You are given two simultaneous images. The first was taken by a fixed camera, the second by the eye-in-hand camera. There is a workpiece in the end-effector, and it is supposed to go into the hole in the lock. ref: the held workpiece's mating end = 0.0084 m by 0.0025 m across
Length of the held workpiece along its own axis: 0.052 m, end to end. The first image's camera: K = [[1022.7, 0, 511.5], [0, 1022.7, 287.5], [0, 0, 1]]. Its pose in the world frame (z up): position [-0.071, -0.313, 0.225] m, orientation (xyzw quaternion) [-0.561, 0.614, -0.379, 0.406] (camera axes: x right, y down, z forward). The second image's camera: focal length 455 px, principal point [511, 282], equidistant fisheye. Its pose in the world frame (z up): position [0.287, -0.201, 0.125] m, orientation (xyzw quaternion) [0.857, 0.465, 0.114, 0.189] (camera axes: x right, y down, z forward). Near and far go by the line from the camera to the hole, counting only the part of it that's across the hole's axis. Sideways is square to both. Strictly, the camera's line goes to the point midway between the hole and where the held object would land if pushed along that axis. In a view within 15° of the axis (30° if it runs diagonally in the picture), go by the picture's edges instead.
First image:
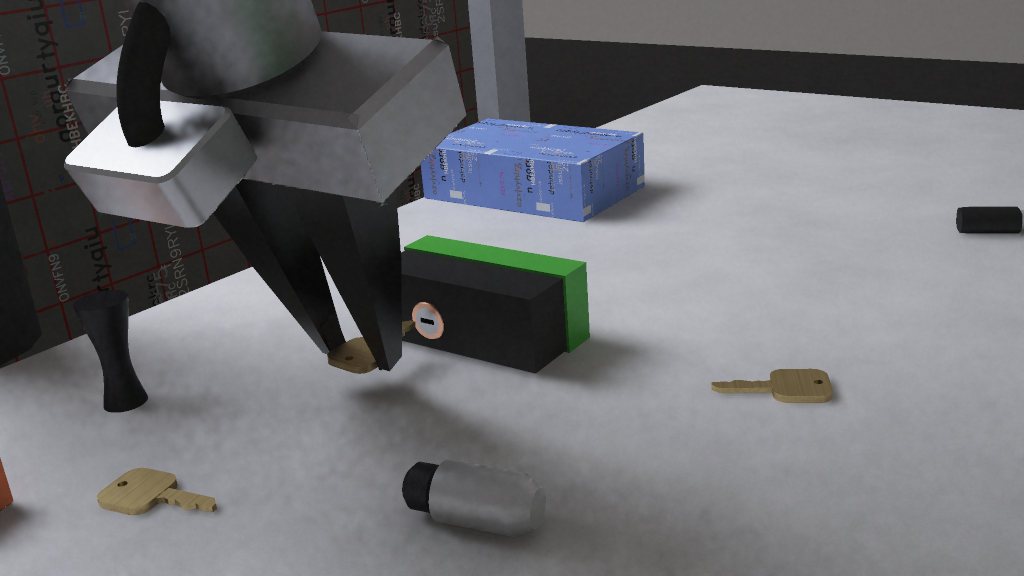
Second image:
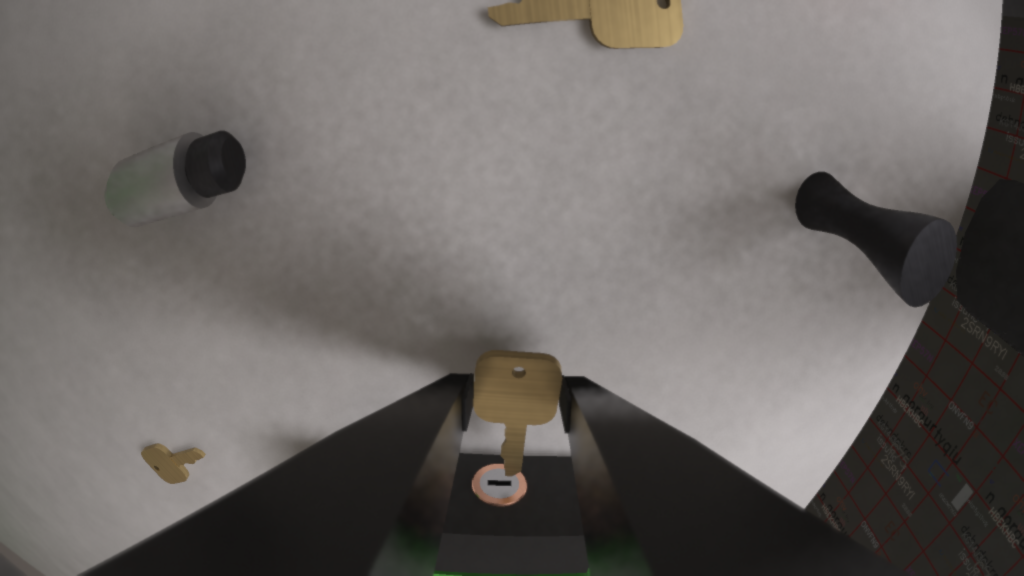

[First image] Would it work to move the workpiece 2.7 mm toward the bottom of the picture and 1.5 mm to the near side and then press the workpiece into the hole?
No. Twist the workpiece 2° counterclockwise, as seen from its tail end. Then make that move, and slide it straight in.

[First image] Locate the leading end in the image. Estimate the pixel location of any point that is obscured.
[413, 323]

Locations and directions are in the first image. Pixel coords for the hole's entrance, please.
[427, 321]

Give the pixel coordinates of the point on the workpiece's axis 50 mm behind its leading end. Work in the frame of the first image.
[344, 364]

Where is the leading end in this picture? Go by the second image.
[508, 473]

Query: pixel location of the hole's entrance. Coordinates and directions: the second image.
[499, 483]

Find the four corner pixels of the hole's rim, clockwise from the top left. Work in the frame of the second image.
[487, 479], [511, 480], [511, 486], [487, 485]

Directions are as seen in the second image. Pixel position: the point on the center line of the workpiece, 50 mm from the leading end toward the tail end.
[519, 359]

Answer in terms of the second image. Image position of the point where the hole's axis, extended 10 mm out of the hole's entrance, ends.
[500, 465]

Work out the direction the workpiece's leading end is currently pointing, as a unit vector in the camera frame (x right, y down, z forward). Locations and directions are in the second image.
[-0.07, 0.90, 0.43]

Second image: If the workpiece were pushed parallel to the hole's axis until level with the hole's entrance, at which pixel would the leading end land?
[507, 486]

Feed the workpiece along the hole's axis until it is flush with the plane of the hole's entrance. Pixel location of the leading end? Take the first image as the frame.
[422, 317]
